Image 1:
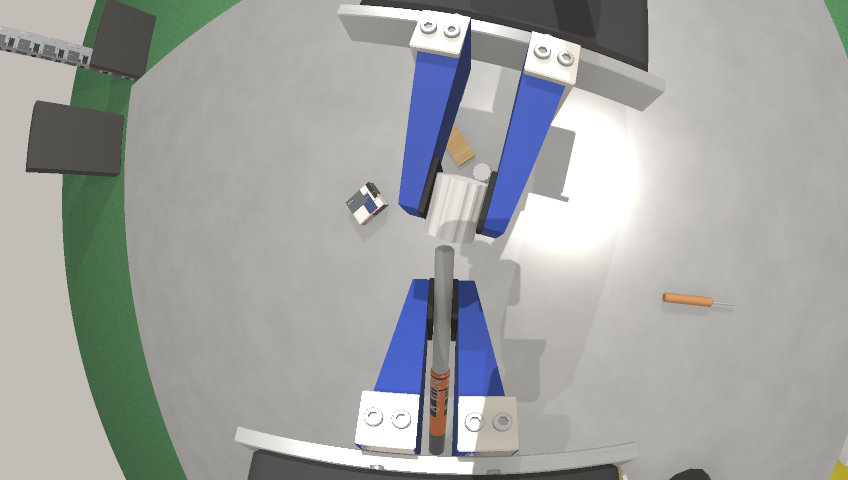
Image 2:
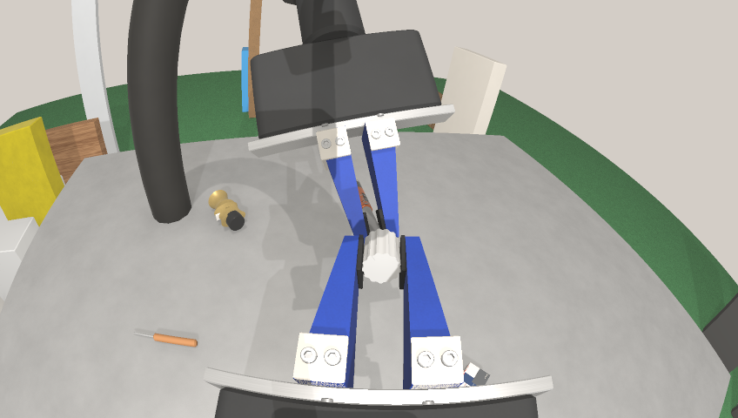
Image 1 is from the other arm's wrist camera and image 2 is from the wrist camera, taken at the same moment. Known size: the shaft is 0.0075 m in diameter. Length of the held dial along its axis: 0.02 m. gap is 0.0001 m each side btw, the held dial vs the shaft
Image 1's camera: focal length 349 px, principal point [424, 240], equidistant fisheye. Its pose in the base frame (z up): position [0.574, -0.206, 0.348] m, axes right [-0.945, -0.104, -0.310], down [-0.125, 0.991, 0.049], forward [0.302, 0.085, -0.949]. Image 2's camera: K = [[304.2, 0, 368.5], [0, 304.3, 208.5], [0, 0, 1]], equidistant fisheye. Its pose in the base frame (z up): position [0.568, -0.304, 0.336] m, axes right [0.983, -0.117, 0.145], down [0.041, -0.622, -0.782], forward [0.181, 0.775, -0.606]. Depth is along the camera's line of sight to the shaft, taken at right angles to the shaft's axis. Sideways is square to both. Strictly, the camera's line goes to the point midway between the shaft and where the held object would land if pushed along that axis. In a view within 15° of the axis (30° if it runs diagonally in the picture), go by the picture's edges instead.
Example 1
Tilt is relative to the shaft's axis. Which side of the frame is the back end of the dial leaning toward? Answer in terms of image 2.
Left

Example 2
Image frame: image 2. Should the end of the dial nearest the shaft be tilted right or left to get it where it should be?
left

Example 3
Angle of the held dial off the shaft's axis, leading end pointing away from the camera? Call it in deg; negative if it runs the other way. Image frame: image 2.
-3.5

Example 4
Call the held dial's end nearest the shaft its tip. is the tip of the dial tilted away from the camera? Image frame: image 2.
no

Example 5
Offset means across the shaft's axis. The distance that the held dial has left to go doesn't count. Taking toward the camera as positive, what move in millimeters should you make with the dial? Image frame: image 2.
-9.7 mm

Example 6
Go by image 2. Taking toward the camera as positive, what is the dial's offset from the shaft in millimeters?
9.7 mm
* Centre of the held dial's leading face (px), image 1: [448, 234]
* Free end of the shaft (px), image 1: [444, 248]
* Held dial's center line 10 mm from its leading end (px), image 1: [455, 206]
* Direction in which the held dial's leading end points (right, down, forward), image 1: [-0.23, 0.93, 0.29]
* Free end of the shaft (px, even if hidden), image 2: [383, 250]
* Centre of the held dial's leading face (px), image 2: [381, 243]
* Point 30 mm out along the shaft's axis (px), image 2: [395, 281]
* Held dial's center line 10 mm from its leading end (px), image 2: [381, 255]
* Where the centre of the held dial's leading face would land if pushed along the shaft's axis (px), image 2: [378, 235]
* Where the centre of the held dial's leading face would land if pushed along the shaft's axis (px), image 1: [447, 259]

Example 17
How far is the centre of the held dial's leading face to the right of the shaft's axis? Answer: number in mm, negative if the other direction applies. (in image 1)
1.2

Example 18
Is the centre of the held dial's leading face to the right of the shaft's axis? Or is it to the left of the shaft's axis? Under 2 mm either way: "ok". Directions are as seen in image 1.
ok

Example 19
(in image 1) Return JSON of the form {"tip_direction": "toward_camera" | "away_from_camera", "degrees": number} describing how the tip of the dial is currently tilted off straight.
{"tip_direction": "toward_camera", "degrees": 6.4}
